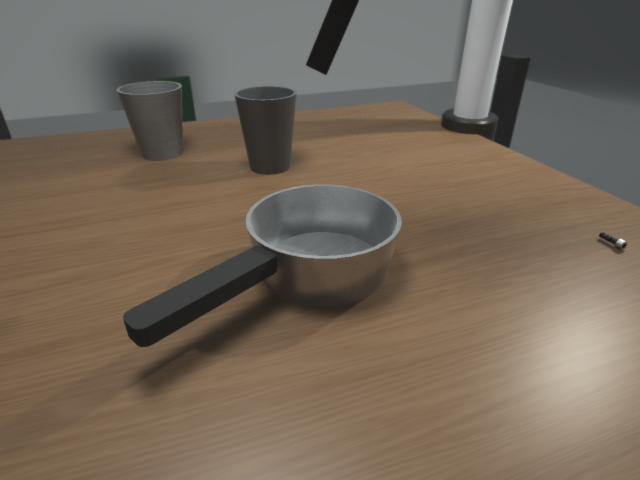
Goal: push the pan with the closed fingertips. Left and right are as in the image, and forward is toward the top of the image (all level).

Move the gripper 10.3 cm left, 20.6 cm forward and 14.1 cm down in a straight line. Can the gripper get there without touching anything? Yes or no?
No
